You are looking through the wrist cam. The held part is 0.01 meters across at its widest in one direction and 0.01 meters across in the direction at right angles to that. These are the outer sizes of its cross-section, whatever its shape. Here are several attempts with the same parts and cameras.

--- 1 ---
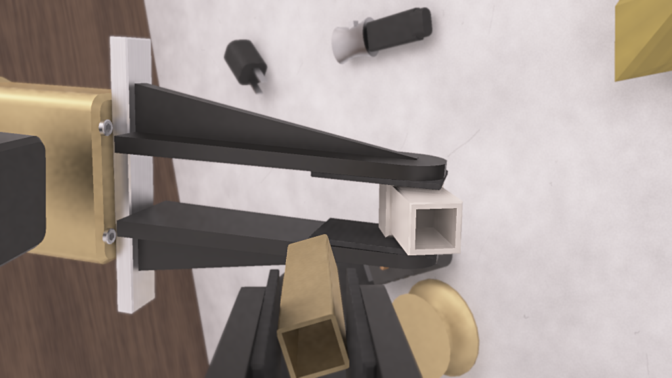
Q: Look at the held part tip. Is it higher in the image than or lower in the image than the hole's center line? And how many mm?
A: 5.8 mm lower

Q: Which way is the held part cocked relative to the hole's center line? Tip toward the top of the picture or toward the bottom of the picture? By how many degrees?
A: 0.8° down
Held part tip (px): (312, 258)
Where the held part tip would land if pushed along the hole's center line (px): (312, 255)
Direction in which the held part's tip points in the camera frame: [-0.05, -0.19, 0.98]

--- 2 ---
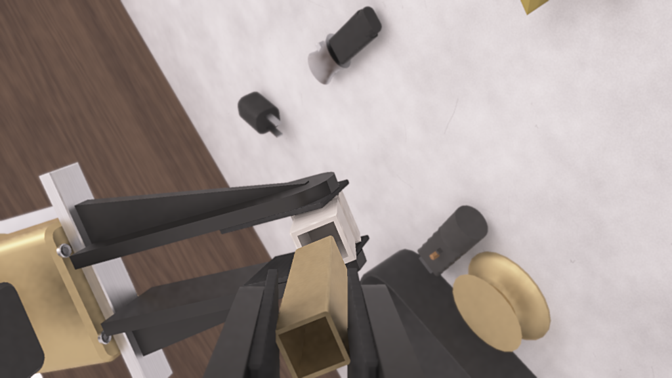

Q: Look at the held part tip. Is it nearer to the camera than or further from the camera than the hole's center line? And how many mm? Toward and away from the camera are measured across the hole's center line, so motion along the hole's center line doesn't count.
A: 0.1 mm nearer

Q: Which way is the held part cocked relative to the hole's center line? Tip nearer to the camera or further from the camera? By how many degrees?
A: 0.0°
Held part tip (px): (321, 260)
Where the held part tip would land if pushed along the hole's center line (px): (322, 246)
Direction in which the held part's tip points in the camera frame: [0.00, -0.17, 0.99]

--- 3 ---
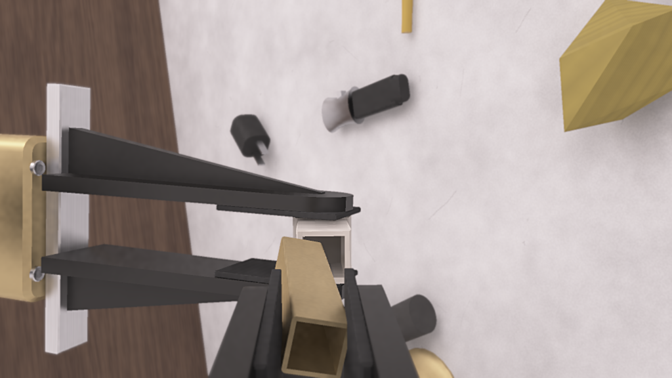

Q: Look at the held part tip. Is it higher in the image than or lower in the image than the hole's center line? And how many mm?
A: 0.2 mm higher

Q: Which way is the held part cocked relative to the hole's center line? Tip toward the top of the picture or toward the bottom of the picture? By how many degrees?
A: 7.4° up
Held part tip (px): (298, 258)
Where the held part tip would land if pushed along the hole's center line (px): (298, 256)
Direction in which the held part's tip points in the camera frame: [-0.13, -0.18, 0.97]

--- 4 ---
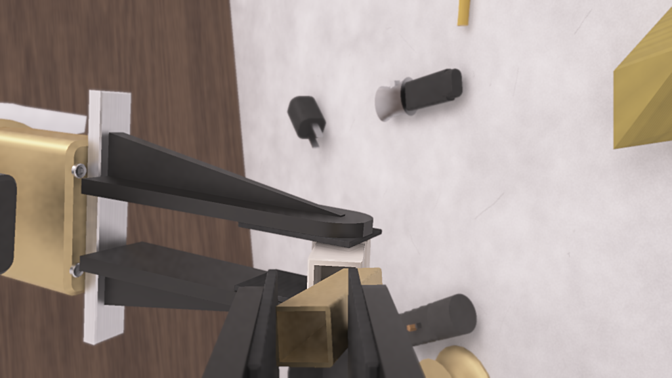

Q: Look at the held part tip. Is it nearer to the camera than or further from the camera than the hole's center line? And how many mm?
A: 2.1 mm nearer

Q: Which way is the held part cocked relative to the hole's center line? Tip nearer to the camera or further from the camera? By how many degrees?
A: 4.4° further
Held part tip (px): (362, 288)
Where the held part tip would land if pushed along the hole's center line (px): (362, 284)
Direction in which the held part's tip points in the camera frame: [0.24, 0.00, 0.97]

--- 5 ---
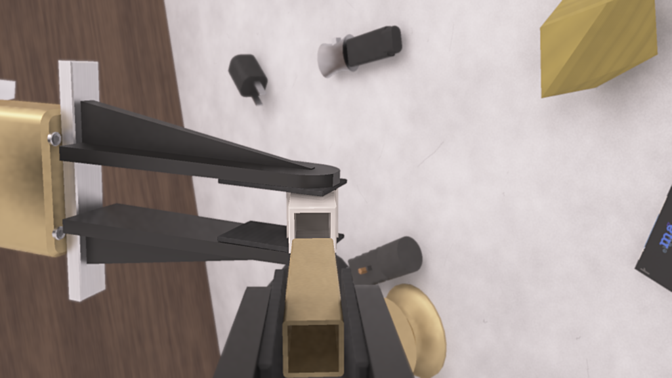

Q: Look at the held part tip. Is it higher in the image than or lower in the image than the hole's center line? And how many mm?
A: 0.0 mm

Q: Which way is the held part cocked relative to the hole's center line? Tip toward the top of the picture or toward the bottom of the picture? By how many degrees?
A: 0.0°
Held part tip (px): (312, 258)
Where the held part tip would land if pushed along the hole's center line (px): (312, 230)
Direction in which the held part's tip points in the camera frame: [-0.05, -0.19, 0.98]
